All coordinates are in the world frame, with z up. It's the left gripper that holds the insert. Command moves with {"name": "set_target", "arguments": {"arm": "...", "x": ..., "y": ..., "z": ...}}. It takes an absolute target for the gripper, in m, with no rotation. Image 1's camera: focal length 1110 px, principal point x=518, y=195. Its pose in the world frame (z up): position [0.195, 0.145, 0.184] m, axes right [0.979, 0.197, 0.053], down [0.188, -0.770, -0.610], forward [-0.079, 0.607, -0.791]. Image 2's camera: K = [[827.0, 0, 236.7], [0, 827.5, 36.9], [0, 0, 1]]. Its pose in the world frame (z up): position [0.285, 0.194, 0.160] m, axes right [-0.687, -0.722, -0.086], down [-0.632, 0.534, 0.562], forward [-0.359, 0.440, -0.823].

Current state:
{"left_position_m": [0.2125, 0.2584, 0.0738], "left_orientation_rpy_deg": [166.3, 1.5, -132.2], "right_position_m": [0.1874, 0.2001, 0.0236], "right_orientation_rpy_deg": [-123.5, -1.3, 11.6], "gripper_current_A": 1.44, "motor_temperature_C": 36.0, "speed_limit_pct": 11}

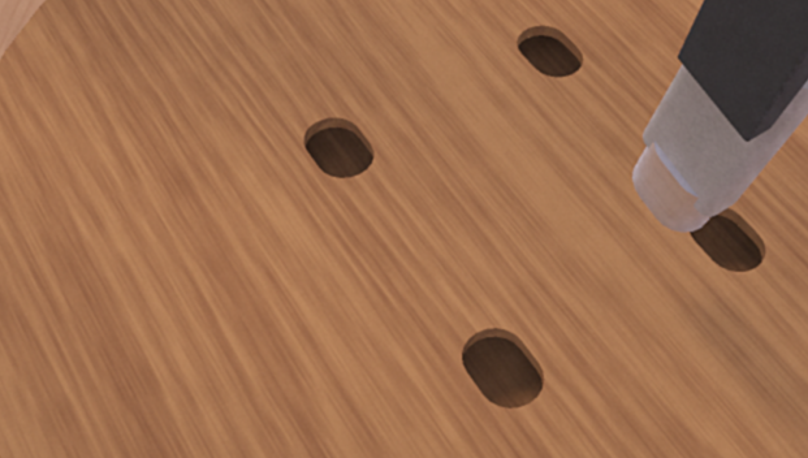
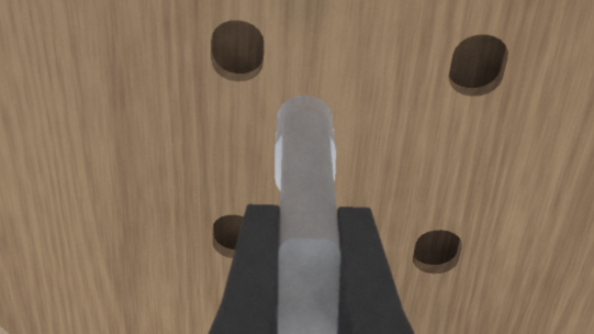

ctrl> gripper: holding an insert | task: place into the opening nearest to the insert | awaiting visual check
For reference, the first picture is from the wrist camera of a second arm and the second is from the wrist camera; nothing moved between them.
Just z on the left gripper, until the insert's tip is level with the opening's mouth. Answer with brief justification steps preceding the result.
Now at [0.2125, 0.2584, 0.0738]
Move by [0.0000, 0.0000, -0.0201]
x: 0.2125 + 0.0000 = 0.2125
y: 0.2584 + 0.0000 = 0.2584
z: 0.0738 - 0.0201 = 0.0537
Answer: {"name": "set_target", "arguments": {"arm": "left", "x": 0.2125, "y": 0.2584, "z": 0.0537}}
